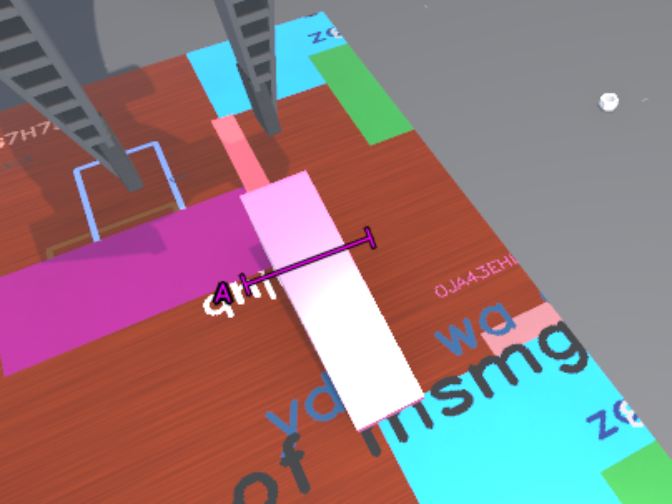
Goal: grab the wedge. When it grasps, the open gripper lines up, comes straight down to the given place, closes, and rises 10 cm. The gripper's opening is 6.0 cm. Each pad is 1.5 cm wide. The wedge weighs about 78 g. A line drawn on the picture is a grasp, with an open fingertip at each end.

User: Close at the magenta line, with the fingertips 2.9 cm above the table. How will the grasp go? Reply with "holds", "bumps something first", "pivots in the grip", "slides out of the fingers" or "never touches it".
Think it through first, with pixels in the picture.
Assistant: Open fingertips: [245, 284] and [370, 237]
Way in: clear.
The fingers overlap it by 0.4 cm from their tips.
Width at the pads: 3.2 cm
Once gripped, the pads press on it about 5° from head-on.
Weight: about 78 g
Center of mass: [320, 279], 0.4 cm horizontally from the middle of where it's gripped
The pads can hold that.
Answer: holds
